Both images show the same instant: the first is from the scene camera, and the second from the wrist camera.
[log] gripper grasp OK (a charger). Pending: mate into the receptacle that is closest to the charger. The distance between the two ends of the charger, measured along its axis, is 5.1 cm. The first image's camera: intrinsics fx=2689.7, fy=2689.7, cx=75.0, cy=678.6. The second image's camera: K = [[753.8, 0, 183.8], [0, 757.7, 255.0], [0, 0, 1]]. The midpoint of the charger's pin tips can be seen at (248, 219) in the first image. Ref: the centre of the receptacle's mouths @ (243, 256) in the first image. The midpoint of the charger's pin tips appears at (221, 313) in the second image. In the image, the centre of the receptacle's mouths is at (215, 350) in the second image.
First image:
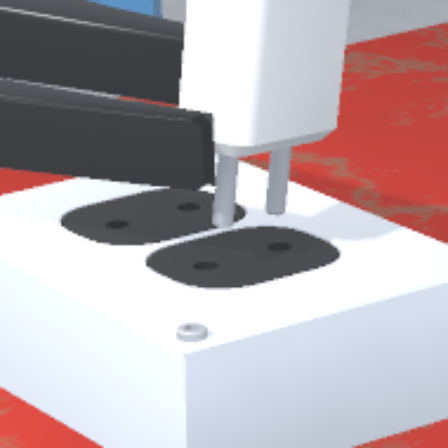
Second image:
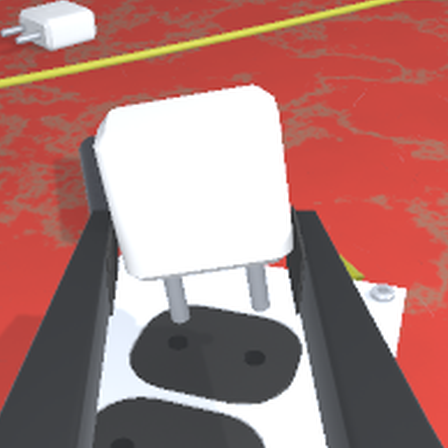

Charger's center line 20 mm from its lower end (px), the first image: (258, 124)
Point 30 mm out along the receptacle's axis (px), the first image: (241, 117)
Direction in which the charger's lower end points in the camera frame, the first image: [-0.07, 0.92, 0.39]
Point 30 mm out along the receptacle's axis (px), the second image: (213, 244)
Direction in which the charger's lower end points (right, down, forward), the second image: [0.17, 0.83, 0.52]
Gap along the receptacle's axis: 8.9 mm
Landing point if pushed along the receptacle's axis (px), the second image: (221, 342)
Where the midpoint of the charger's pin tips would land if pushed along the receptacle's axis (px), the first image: (249, 260)
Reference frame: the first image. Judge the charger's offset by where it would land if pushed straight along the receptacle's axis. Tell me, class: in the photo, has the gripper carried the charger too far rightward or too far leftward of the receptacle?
It has carried it too far rightward.
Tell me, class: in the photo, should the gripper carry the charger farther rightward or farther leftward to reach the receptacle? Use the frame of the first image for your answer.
It should carry it farther leftward.
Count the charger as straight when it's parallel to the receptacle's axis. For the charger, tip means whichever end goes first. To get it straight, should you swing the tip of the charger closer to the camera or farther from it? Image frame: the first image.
farther
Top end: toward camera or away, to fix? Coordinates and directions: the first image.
toward
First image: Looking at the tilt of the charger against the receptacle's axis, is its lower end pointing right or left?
Left
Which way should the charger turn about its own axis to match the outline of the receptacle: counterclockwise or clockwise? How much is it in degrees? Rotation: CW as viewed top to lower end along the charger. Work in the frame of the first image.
19 deg clockwise
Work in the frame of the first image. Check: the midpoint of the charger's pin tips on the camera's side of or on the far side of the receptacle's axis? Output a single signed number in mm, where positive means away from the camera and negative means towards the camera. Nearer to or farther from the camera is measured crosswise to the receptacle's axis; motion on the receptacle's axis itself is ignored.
-2.8
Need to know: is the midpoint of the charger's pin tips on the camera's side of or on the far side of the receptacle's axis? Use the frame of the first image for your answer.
Camera's side
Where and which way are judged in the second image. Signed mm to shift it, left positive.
1.4 mm
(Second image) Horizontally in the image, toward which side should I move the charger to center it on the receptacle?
The left.
